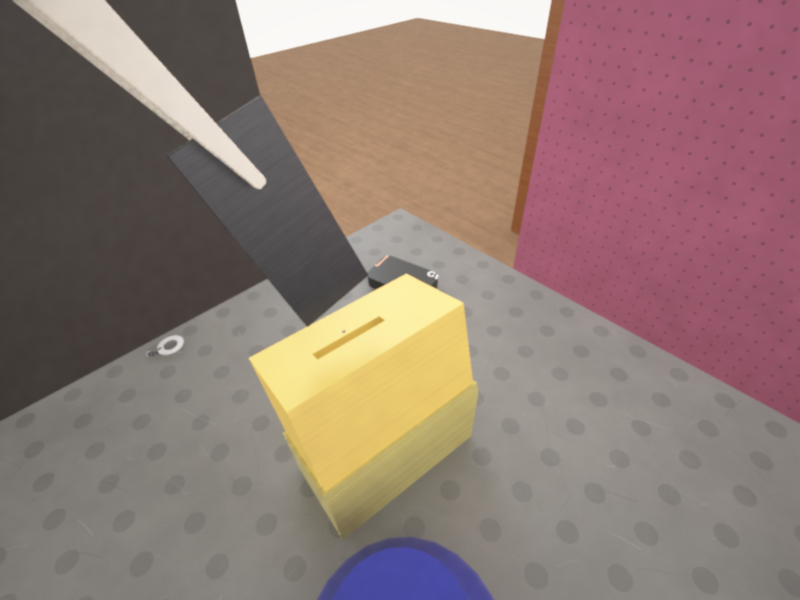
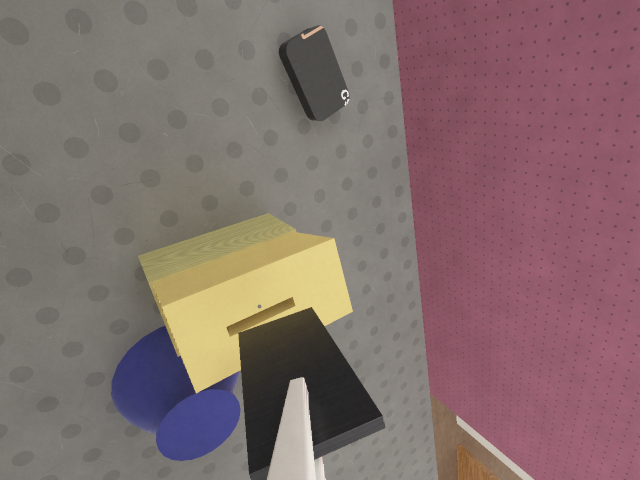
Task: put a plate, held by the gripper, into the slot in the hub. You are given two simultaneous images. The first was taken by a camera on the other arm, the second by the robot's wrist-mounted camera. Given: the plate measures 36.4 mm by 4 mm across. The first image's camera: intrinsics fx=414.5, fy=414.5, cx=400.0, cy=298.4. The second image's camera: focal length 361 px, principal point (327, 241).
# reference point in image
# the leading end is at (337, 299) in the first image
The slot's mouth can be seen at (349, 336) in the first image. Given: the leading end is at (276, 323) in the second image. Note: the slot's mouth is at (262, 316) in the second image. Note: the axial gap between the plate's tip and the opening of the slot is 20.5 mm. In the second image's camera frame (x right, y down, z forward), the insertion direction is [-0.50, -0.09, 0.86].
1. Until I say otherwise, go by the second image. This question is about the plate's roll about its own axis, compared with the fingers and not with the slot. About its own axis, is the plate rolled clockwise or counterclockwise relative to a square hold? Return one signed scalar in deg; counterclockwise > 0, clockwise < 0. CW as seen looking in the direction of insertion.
0
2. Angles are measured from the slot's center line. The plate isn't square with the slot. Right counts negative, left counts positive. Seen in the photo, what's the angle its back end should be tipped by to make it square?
-15°
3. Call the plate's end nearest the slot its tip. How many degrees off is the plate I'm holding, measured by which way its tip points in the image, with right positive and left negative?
15°
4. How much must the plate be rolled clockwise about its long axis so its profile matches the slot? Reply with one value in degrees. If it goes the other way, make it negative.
0
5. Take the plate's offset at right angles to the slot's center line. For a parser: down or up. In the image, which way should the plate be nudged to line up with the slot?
down
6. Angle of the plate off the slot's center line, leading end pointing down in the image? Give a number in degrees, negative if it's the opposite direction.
-4
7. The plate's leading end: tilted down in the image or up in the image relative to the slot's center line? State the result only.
Up
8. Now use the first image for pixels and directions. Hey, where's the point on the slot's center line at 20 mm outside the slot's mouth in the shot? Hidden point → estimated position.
(338, 302)
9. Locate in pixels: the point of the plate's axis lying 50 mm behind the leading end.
(274, 209)
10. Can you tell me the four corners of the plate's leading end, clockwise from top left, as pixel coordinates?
(304, 324), (364, 272), (368, 275), (308, 327)
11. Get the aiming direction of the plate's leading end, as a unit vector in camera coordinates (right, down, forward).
[0.38, 0.68, 0.63]
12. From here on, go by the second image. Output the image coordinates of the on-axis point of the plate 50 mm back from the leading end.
(296, 379)
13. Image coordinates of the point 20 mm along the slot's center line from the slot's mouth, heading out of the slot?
(276, 327)
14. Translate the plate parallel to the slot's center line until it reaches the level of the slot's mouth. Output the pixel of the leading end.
(262, 312)
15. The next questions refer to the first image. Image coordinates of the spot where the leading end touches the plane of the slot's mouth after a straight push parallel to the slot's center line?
(348, 334)
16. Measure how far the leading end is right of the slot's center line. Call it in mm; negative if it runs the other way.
-0.3
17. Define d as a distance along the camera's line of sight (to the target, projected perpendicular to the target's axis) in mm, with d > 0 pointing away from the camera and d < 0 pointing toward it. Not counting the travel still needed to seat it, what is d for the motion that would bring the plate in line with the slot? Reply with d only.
-2.2
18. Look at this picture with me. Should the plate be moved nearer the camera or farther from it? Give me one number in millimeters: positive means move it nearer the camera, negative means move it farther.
+2.2 mm
